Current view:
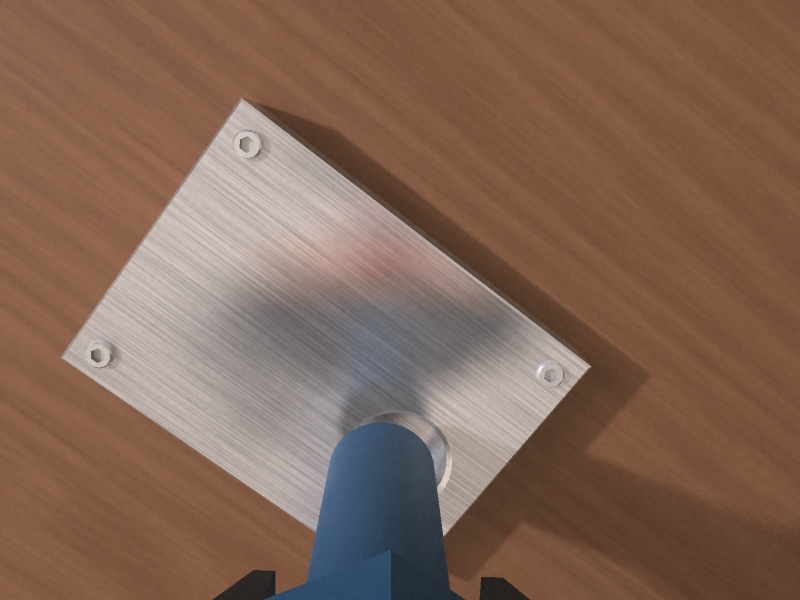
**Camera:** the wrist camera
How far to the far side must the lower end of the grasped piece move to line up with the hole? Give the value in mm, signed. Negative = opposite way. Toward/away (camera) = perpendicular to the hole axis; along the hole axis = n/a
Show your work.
Tip at (381, 467), hole at (396, 462)
Gap along the axis ≈ 8.2 mm
Pushed straight in, it lands at (382, 447)
Its miss has a component of 15.0 px to the near side
Scale that way ≈ 5.0 px/mm
Offset = 15.0 / 5.0 = 3.0 mm
Final answer: 3.0
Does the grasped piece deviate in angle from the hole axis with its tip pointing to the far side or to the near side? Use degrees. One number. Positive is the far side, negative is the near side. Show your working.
If it were straight, the grasped piece would be seen about 25° from end-on
It's seen about 25° from end-on
Its tail end leans 25 - 25 = 0°
Final answer: 0
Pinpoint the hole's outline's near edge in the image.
(396, 414)
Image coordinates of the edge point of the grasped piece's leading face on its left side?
(341, 466)
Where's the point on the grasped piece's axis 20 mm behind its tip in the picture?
(379, 526)
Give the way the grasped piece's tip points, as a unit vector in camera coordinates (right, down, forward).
[0.00, -0.21, 0.98]
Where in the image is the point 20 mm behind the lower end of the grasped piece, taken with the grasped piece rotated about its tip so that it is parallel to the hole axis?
(379, 526)
